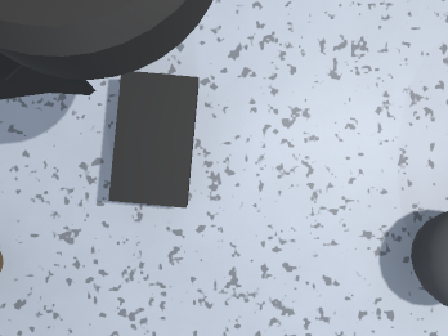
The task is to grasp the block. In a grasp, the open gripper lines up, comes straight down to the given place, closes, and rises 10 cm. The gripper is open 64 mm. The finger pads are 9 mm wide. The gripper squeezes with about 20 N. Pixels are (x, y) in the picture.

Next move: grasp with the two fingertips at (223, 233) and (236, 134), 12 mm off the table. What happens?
The fingers miss it, and close on air.
